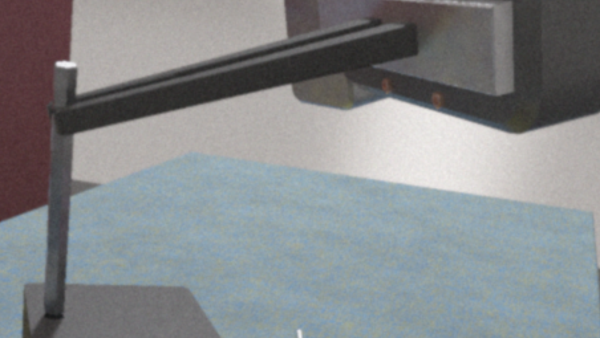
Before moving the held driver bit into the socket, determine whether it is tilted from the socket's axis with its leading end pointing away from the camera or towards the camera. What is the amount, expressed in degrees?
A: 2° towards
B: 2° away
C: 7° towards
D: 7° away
D
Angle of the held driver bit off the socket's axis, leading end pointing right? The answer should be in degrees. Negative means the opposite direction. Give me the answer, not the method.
0
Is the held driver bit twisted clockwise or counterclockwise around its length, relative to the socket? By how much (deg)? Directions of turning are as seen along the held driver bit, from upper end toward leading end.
Can't tell exactly from this view: somewhere between 11° clockwise and 17° counterclockwise. A closer look or another angle would help.
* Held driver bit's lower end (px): (53, 311)
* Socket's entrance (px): (53, 315)
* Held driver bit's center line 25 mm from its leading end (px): (57, 241)
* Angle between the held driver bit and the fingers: 75°
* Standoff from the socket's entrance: 1.6 mm
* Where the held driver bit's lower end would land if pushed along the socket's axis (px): (53, 315)
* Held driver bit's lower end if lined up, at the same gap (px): (54, 311)
